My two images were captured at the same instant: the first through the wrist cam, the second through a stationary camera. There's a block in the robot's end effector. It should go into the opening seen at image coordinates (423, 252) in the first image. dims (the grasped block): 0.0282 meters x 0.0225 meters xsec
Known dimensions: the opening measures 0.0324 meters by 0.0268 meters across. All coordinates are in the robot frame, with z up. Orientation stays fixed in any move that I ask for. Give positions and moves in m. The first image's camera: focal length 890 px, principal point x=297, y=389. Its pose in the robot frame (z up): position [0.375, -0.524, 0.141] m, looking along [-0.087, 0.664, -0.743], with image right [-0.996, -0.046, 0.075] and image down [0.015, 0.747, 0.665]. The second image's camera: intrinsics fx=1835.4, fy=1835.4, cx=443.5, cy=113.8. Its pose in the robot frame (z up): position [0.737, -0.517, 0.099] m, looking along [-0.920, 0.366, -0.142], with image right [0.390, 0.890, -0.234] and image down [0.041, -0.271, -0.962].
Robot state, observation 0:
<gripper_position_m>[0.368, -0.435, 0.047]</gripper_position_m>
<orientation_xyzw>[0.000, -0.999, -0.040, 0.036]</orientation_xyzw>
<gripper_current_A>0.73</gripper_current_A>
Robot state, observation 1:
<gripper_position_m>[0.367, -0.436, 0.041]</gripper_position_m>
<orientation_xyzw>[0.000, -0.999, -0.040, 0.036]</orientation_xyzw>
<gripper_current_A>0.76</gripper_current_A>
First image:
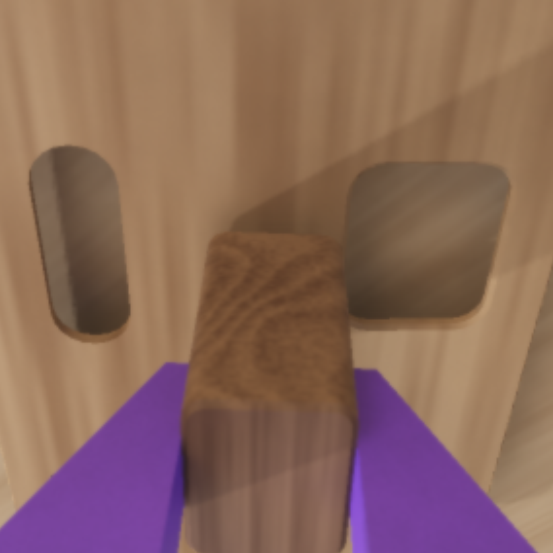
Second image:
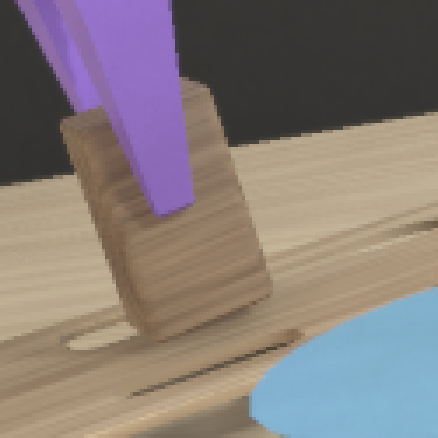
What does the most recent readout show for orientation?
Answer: [0.000, -0.999, -0.040, 0.036]

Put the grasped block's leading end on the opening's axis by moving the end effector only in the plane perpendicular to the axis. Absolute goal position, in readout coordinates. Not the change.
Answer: [0.341, -0.444, 0.041]
